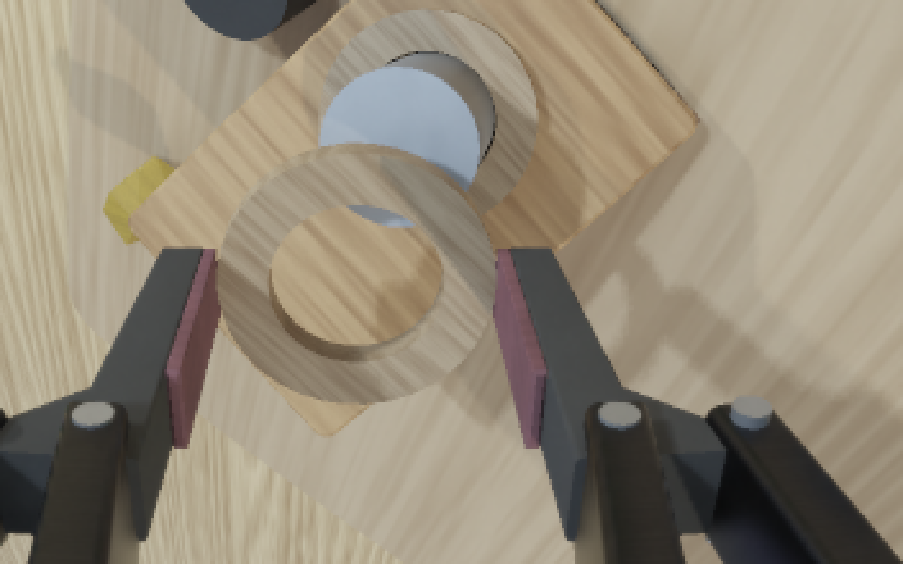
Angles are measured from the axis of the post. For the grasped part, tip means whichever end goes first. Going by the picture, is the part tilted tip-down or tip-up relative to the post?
tip-up
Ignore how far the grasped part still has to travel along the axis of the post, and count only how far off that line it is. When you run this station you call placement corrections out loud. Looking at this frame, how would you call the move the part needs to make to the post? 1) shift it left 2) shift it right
2
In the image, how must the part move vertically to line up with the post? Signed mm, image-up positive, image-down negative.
+18.2 mm
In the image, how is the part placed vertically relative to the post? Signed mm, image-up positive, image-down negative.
-18.2 mm
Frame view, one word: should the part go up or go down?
up
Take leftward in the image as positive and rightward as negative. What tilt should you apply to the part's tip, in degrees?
-11°
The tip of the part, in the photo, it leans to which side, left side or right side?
left
